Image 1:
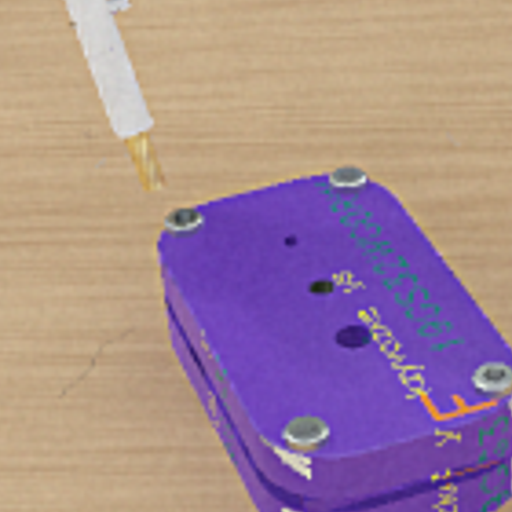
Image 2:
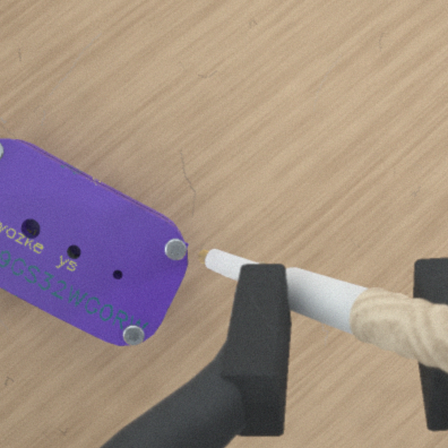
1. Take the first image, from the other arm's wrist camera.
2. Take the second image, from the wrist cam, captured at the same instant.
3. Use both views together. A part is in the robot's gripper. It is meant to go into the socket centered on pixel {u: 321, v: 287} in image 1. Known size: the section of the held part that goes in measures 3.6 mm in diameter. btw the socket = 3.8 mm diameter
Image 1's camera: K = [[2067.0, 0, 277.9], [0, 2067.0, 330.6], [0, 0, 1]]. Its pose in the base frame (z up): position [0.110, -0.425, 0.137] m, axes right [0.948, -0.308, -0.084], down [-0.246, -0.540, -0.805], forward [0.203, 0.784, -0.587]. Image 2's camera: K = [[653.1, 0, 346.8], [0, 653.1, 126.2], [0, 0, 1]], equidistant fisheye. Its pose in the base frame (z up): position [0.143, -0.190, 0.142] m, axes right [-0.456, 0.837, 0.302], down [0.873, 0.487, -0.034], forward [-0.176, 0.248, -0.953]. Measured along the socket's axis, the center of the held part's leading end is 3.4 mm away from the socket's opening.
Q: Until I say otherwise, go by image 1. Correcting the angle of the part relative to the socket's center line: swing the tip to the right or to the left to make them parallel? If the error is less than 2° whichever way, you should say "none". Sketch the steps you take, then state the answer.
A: Tip at (155, 188)
20 mm back along its center line: (109, 64)
If it were straight, that would be at (139, 71)
The difference has a component of 30.2 px to the left
At about 6.83 px/mm, that's 30.2 / 6.83 = 4.4 mm
Its rear end leans asin(4.4 / 20) = 13° that way, so its tip points to the right
Final answer: left
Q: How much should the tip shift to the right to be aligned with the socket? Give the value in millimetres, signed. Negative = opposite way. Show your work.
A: Tip at (155, 188), socket at (321, 287)
Gap along the axis ≈ 3.4 mm
Pushed straight in, it lands at (158, 206)
Its miss has a component of 152.9 px to the left
Scale that way ≈ 6.81 px/mm
Offset = 152.9 / 6.81 = 22.5 mm
Final answer: 22.5
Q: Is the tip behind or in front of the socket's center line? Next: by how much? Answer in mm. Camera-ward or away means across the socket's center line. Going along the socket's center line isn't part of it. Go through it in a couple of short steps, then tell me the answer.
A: Tip at (155, 188), socket at (321, 287)
Gap along the axis ≈ 3.4 mm
Pushed straight in, it lands at (158, 206)
Its miss has a component of 98.5 px away from the viewer
Scale that way ≈ 3.76 px/mm
Offset = 98.5 / 3.76 = 26.2 mm
Final answer: behind, 26.2 mm
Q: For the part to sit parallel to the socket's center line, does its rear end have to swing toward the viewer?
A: yes
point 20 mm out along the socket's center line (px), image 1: (311, 167)
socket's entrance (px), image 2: (73, 252)
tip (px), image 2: (203, 256)
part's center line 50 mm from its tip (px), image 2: (314, 296)
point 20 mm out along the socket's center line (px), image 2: (64, 265)
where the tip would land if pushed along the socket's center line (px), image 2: (202, 254)
